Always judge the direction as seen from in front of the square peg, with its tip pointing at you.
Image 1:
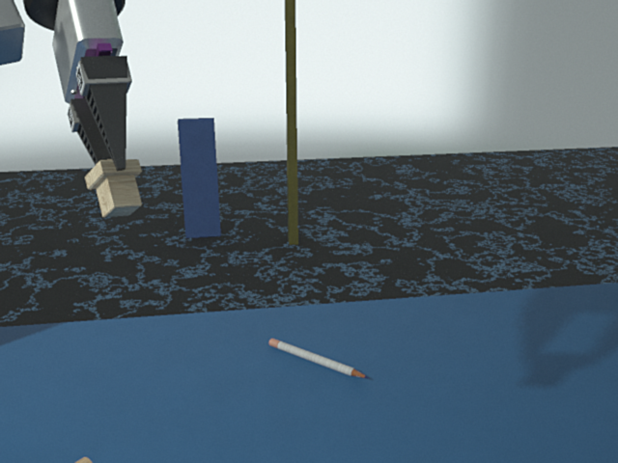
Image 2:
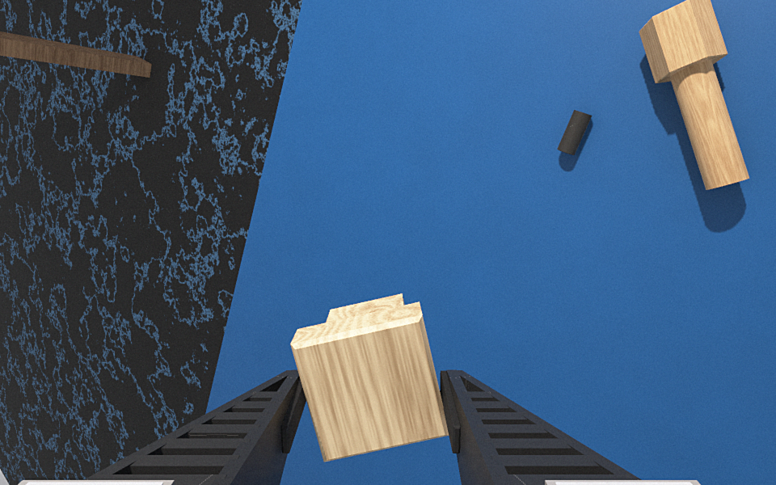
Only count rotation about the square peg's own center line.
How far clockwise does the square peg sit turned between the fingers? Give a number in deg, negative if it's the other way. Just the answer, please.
13
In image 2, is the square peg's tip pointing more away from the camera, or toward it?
away
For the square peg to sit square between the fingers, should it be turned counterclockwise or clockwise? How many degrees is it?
counterclockwise, 13°
